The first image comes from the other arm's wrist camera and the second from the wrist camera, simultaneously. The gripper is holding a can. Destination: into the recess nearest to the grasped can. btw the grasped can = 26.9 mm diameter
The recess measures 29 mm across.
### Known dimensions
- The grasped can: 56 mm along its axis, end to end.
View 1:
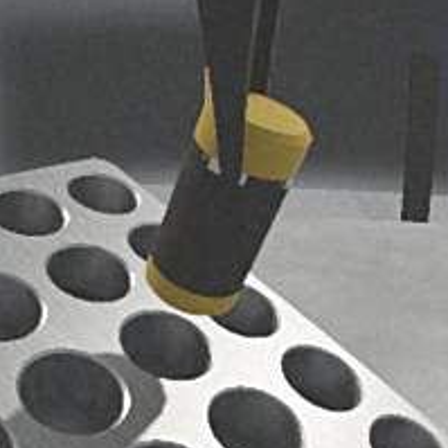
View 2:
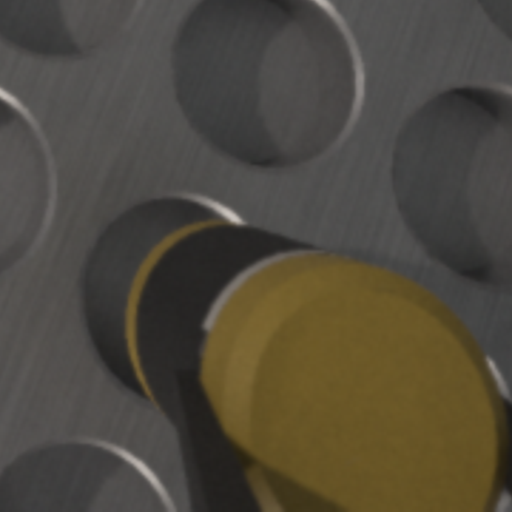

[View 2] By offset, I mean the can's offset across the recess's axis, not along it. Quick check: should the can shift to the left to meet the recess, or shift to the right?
It should shift to the left.
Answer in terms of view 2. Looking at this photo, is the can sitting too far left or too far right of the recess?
It's sitting too far right.
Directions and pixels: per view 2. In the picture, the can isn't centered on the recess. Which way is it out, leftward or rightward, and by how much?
Rightward, 1.0 mm
